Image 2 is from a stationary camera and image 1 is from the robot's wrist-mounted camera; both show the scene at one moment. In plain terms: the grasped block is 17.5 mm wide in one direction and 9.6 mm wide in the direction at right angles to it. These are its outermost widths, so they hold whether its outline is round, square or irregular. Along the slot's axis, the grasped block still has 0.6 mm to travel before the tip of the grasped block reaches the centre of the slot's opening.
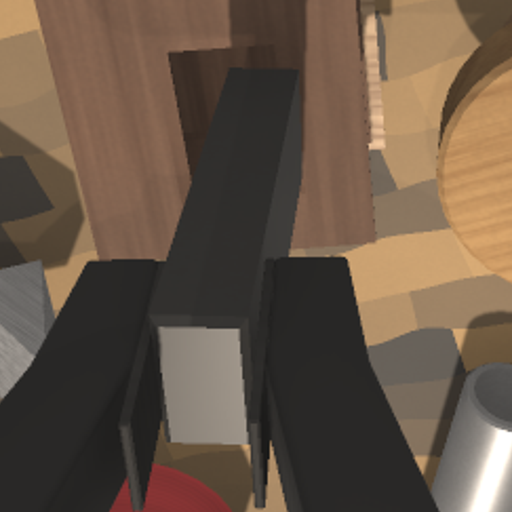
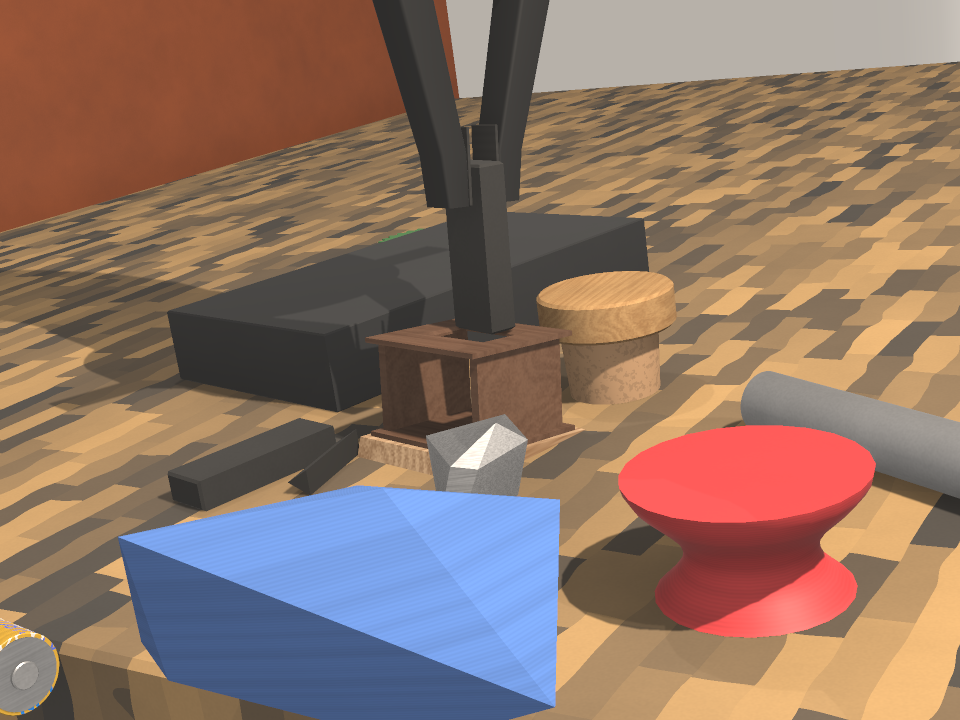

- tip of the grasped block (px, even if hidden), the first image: (267, 119)
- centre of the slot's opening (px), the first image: (231, 122)
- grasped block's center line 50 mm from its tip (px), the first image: (206, 374)
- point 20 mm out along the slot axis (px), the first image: (216, 200)
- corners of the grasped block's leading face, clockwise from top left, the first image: (236, 70), (293, 71), (297, 166), (243, 165)
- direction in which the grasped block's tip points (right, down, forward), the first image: [0.02, -0.50, 0.86]
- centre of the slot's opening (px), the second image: (474, 333)
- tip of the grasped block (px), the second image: (485, 328)
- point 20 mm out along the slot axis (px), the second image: (471, 268)
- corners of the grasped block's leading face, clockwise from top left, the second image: (459, 327), (478, 322), (511, 329), (492, 334)
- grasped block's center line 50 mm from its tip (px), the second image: (472, 168)
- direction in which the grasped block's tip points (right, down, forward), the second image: [0.08, 0.96, 0.25]
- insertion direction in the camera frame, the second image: [0.05, 0.98, 0.20]
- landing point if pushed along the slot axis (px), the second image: (485, 330)
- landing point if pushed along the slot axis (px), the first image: (267, 117)
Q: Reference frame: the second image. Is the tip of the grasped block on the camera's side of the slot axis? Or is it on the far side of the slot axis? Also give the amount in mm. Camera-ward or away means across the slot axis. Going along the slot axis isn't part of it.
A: far side, 3.9 mm
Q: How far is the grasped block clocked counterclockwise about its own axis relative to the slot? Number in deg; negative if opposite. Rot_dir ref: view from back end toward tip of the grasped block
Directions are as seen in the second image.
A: -4
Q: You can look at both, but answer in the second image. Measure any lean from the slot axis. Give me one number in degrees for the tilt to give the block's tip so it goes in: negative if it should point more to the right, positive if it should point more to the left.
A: +2°
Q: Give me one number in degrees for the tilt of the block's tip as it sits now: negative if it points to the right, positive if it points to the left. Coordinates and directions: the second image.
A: -2°
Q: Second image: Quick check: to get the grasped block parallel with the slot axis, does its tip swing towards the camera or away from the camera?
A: towards
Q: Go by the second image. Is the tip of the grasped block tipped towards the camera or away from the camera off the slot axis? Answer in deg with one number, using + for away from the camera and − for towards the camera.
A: 3
